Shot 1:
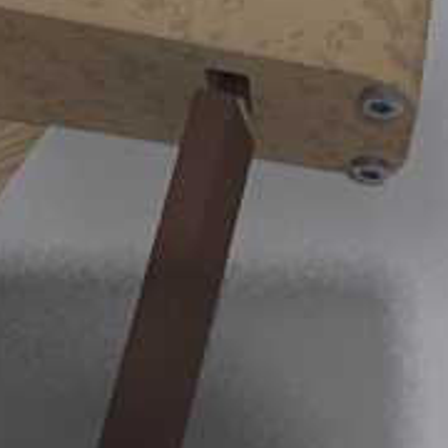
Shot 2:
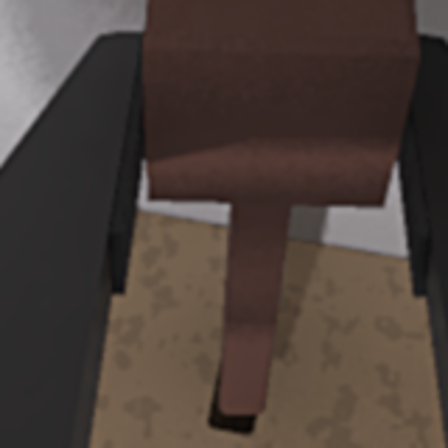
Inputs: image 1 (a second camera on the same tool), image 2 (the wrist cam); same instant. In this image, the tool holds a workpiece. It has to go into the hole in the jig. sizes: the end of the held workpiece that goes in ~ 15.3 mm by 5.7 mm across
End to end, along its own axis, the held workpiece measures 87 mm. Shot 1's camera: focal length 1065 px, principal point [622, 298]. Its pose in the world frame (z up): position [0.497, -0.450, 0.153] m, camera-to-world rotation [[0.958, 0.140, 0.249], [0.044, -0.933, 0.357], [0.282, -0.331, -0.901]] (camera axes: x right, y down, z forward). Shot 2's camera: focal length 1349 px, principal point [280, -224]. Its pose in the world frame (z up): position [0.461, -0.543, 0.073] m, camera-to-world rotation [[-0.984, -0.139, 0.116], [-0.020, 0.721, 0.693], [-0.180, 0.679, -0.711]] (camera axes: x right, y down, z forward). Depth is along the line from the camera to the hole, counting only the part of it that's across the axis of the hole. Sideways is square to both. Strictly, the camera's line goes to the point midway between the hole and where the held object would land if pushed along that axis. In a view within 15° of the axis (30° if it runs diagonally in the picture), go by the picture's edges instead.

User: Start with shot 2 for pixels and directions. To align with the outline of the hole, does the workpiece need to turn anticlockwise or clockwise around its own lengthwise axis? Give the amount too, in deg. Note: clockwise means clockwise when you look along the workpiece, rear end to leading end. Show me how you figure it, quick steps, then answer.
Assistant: Across its leading end, its midline runs from [221, 352] to [266, 353]
Matched to the hole, that would run from [222, 348] to [265, 357]
So it's rolled about 10° anticlockwise
Final answer: 10° clockwise
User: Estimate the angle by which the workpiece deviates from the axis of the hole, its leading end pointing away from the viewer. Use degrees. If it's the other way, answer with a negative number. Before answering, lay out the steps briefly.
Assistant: Leading end at [243, 352]
50 mm back along its center line: [262, 158]
If it were straight, that would be at [244, 145]
The difference has a component of 12.8 px toward the viewer
At about 8.78 px/mm, that's 12.8 / 8.78 = 1.5 mm
Its rear end leans asin(1.5 / 50) = 2° that way, so its leading end points away from the viewer
Final answer: 2
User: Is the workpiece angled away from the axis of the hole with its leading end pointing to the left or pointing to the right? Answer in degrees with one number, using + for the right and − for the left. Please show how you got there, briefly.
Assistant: Leading end at [243, 352]
50 mm back along its center line: [262, 158]
If it were straight, that would be at [244, 145]
The difference has a component of 17.5 px to the right
At about 9.83 px/mm, that's 17.5 / 9.83 = 1.8 mm
Its rear end leans asin(1.8 / 50) = 2° that way, so its leading end points to the left
Final answer: -2
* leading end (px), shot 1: [226, 117]
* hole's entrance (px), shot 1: [229, 98]
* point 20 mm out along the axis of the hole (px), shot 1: [204, 219]
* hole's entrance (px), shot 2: [242, 369]
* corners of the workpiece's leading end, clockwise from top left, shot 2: [223, 293], [266, 294], [265, 415], [219, 414]
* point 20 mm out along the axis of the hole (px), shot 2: [242, 299]
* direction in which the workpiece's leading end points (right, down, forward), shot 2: [-0.06, 0.70, 0.71]
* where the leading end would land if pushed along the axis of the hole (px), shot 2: [243, 361]
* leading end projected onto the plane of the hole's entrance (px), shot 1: [229, 102]
